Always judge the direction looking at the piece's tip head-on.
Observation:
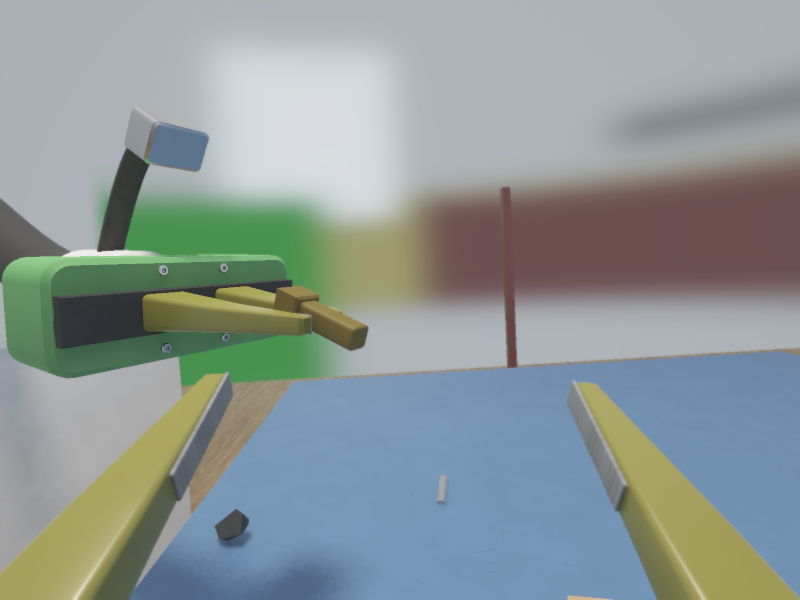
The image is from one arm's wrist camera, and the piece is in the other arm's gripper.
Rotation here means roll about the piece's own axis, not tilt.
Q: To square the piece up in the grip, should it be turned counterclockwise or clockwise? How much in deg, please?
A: 0.0°
